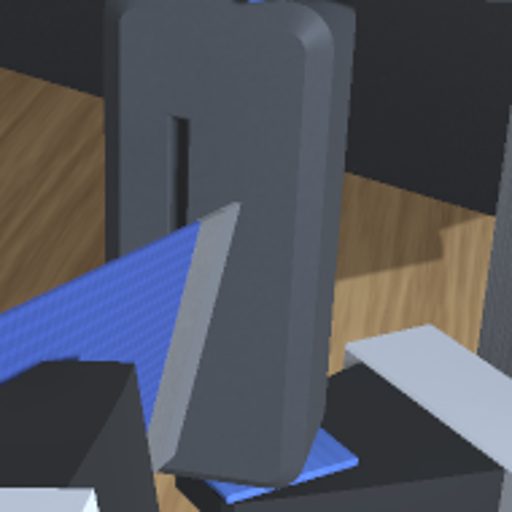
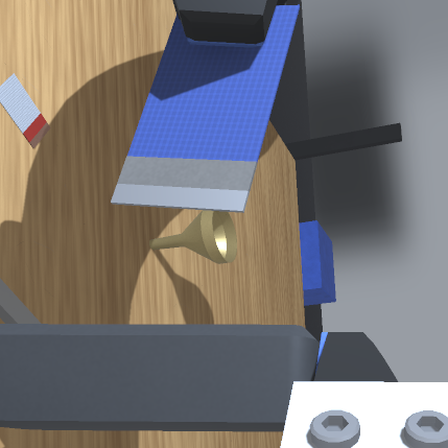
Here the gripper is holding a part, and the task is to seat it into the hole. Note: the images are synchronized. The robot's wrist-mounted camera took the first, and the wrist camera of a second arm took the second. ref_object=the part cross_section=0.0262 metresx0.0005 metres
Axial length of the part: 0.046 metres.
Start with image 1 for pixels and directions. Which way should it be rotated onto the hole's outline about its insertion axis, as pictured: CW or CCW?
CCW
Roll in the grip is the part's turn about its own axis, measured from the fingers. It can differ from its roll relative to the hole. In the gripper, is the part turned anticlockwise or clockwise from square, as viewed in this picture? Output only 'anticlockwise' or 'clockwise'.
clockwise
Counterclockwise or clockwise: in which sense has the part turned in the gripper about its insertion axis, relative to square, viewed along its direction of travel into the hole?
Clockwise
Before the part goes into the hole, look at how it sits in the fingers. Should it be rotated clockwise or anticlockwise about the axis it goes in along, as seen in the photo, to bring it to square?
It should be rotated anticlockwise.
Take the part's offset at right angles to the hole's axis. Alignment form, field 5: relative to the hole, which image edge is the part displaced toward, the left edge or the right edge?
Right edge
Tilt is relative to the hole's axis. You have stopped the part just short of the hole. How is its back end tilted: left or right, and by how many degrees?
Left, 4°
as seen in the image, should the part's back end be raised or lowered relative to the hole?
it should be lowered.
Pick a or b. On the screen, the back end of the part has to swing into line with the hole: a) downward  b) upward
a
